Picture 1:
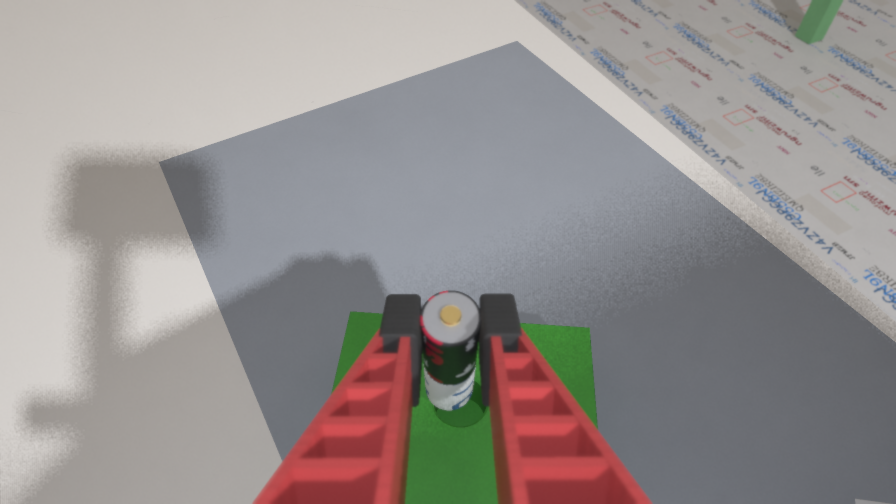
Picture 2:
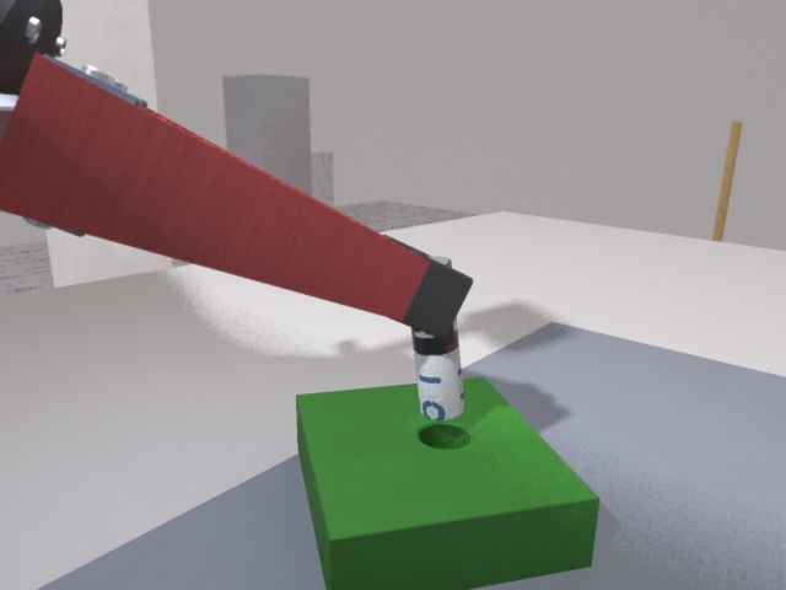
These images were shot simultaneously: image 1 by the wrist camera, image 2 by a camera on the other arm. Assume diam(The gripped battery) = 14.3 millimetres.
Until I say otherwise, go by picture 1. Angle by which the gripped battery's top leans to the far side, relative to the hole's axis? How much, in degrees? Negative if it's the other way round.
-8
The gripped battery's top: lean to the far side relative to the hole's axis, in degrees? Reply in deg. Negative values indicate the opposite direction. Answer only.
-8
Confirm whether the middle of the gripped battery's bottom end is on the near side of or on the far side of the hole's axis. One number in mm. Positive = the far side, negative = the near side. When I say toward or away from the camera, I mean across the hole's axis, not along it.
1
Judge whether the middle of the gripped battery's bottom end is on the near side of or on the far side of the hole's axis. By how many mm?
1 mm to the far side
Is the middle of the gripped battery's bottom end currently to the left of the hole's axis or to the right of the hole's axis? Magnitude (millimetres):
3 mm left
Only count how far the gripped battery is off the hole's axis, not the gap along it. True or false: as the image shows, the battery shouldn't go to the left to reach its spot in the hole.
True
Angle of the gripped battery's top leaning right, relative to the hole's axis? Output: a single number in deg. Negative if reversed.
1
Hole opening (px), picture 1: (460, 399)
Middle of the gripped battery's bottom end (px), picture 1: (449, 387)
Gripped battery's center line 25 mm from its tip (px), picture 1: (449, 357)
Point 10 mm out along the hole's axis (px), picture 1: (460, 384)
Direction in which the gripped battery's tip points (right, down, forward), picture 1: [-0.01, 0.52, 0.85]
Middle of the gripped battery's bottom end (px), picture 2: (442, 409)
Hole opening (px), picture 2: (444, 434)
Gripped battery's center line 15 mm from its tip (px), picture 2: (438, 368)
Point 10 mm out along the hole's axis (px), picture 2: (445, 406)
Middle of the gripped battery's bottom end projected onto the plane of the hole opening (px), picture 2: (442, 429)
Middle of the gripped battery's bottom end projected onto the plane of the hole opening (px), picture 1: (449, 398)
